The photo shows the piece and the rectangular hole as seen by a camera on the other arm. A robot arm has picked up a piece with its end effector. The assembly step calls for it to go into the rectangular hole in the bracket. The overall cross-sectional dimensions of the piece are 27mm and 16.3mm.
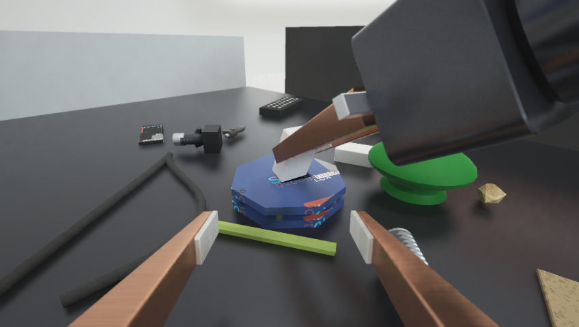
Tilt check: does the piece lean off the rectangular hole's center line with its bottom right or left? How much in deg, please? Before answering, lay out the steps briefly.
Bottom at (289, 172)
10 mm back along its center line: (291, 164)
If it were straight, that would be at (289, 162)
The difference has a component of 2.7 px right
At about 1.18 px/mm, that's 2.7 / 1.18 = 2.3 mm
Its back end leans asin(2.3 / 10) = 13° that way, so its bottom points left
Final answer: 13° left
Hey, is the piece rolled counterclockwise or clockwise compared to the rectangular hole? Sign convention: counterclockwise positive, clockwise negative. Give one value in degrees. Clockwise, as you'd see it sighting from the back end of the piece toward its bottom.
+10
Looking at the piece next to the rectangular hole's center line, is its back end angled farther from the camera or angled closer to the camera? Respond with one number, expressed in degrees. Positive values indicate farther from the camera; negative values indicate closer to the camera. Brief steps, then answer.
Bottom at (289, 172)
10 mm back along its center line: (291, 164)
If it were straight, that would be at (289, 162)
The difference has a component of 1.3 px closer to the camera
At about 0.51 px/mm, that's 1.3 / 0.51 = 2.5 mm
Its back end leans asin(2.5 / 10) = 14° that way, so its bottom points farther from the camera
Final answer: -14
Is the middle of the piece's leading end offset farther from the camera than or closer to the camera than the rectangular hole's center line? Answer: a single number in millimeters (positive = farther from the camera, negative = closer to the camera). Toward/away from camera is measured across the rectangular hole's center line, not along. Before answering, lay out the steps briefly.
Bottom at (289, 172), rectangular hole at (293, 174)
Gap along the axis ≈ 3.0 mm
Pushed straight in, it lands at (289, 175)
Its miss has a component of 1.0 px closer to the camera
Scale that way ≈ 0.54 px/mm
Offset = 1.0 / 0.54 = 1.9 mm
Final answer: -1.9
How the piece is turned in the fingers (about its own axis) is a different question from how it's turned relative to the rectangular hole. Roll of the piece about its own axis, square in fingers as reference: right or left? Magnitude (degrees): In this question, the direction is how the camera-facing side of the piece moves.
0°
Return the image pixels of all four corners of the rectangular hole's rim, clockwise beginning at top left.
(275, 173), (302, 168), (311, 176), (283, 182)
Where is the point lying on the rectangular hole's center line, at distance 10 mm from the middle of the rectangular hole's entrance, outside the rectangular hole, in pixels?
(293, 164)
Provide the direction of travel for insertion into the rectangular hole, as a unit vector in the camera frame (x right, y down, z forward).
[-0.02, 0.90, 0.44]
